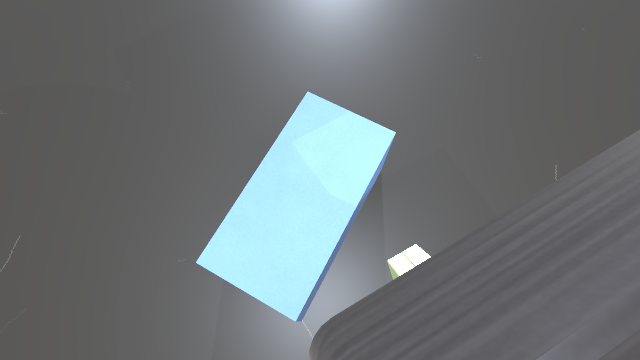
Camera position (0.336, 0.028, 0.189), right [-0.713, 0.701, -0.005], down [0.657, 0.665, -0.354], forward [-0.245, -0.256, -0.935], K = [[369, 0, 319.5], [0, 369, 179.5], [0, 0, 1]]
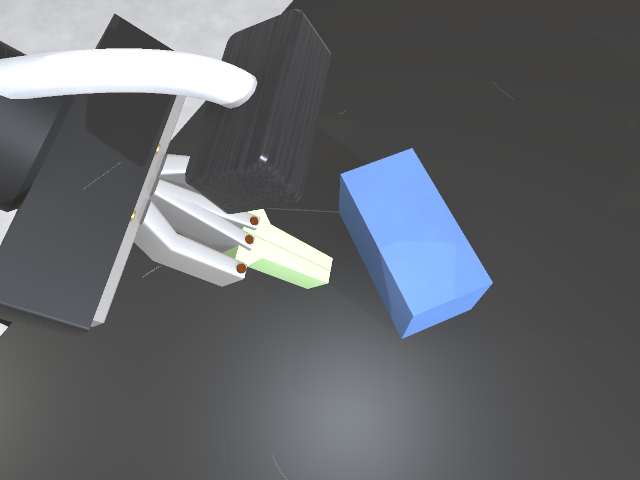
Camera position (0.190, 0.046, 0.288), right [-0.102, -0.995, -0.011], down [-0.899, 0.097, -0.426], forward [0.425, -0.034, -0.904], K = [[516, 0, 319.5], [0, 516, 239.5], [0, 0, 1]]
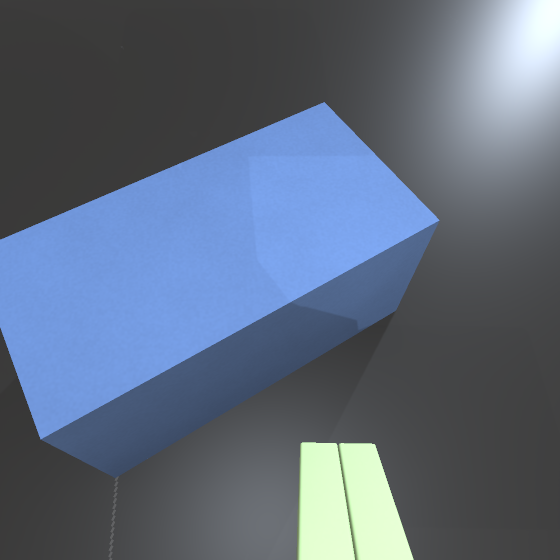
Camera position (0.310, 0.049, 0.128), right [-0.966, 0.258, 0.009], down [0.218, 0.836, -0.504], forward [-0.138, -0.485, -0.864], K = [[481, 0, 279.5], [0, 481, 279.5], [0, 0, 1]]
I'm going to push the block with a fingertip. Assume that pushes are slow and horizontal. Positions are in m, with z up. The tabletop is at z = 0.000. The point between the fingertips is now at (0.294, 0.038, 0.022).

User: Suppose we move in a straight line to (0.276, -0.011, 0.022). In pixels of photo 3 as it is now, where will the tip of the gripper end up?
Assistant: (343, 264)

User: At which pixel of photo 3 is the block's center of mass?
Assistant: (222, 286)

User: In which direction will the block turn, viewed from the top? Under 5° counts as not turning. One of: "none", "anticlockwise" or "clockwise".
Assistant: anticlockwise
